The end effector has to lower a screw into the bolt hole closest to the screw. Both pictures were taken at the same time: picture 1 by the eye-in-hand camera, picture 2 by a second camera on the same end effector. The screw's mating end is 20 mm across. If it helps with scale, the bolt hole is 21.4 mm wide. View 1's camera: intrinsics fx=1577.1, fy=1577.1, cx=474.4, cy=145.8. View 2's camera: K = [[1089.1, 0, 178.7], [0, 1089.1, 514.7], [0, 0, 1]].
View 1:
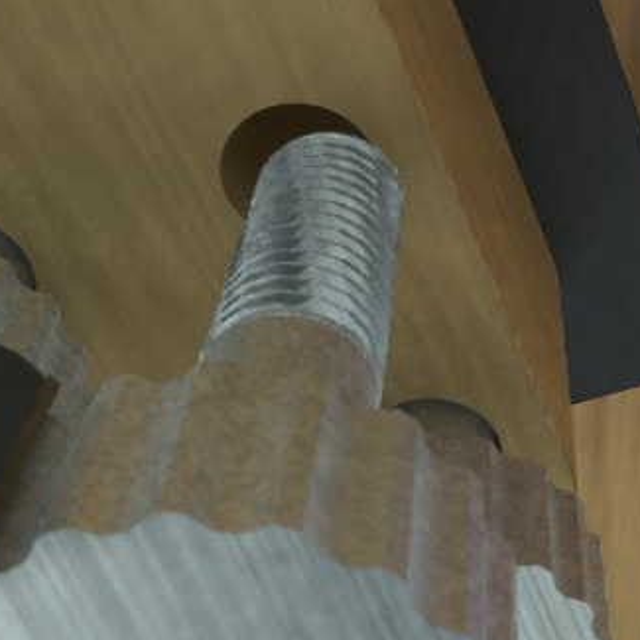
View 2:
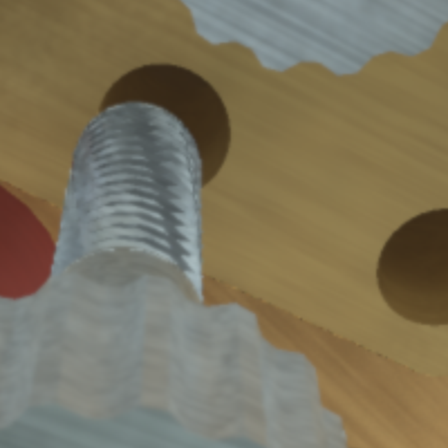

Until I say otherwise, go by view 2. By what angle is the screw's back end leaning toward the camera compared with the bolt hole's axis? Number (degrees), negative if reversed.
-1
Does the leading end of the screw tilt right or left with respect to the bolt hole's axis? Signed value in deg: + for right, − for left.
-5
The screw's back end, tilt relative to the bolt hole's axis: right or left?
right
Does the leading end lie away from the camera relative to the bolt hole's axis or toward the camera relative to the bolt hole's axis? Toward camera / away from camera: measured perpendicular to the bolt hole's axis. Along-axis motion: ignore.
away
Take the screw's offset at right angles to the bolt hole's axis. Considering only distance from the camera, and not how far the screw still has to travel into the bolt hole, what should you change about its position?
Move it closer to the camera
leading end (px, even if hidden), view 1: [331, 196]
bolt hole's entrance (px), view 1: [299, 173]
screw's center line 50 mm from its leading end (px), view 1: [283, 409]
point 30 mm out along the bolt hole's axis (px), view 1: [275, 300]
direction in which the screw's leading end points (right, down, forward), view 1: [0.02, -0.41, 0.91]
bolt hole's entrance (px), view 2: [162, 133]
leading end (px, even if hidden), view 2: [136, 162]
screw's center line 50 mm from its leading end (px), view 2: [123, 332]
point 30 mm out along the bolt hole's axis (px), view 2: [144, 211]
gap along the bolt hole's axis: 0.49 cm
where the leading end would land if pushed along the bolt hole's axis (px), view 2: [139, 150]
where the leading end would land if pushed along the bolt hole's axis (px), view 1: [334, 178]
